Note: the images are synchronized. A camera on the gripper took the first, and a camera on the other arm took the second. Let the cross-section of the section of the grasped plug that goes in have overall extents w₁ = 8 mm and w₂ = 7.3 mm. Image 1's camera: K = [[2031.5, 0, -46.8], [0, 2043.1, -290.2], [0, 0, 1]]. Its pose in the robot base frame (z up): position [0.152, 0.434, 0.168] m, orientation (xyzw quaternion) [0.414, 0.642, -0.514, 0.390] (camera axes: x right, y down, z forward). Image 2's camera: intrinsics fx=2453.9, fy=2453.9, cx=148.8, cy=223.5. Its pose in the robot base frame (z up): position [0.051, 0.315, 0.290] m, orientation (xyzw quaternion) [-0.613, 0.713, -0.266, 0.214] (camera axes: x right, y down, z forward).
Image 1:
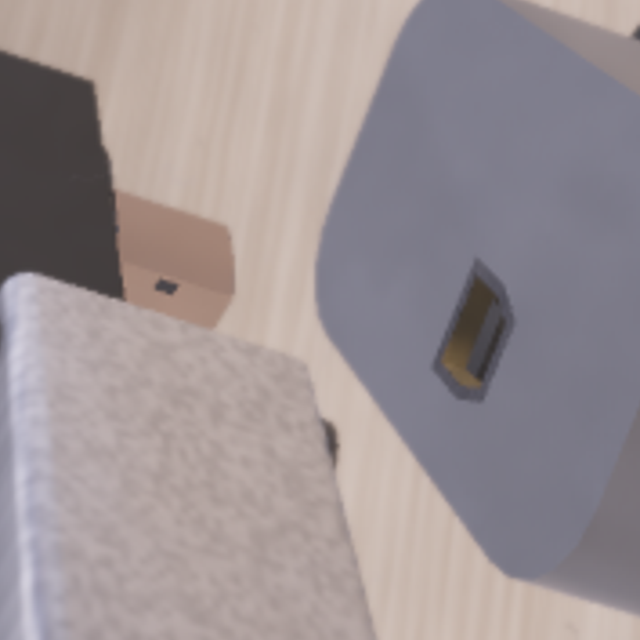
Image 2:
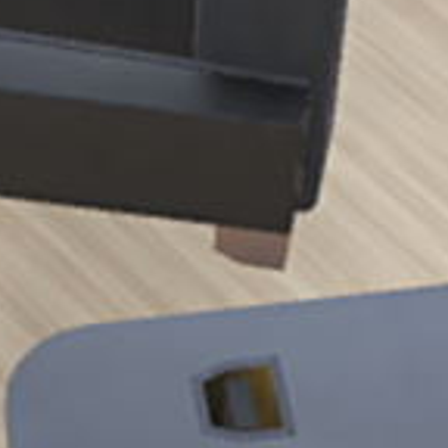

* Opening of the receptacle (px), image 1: (475, 336)
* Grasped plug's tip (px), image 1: (215, 291)
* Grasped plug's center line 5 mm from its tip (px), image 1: (160, 273)
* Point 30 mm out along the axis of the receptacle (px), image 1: (154, 231)
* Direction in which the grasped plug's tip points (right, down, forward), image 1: [0.93, 0.34, 0.17]
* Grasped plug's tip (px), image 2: (254, 236)
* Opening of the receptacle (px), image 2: (241, 400)
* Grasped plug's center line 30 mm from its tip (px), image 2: (272, 24)
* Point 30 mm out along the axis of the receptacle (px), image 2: (256, 217)
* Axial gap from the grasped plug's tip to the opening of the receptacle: 22.9 mm
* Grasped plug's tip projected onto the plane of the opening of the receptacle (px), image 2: (243, 373)
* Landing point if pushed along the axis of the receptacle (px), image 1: (457, 369)

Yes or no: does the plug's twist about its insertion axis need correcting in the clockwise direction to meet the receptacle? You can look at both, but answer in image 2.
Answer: No

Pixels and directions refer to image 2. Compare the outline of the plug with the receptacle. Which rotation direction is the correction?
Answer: Counterclockwise

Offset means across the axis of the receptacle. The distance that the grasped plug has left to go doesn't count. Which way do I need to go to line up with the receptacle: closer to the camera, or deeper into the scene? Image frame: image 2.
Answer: Closer to the camera.

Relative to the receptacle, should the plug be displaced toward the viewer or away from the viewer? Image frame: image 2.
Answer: Toward the viewer

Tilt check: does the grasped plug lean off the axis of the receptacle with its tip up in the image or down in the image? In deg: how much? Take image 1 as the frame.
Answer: 0°
